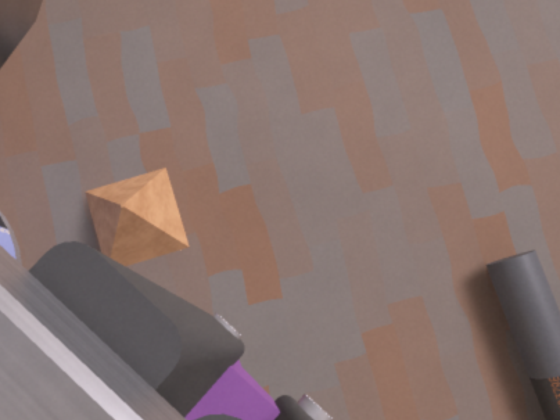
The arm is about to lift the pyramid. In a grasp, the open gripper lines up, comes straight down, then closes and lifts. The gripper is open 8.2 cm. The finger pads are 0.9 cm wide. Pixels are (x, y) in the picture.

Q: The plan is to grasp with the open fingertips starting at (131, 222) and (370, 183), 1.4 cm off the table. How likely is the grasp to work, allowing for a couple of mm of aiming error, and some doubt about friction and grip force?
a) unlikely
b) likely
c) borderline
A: a
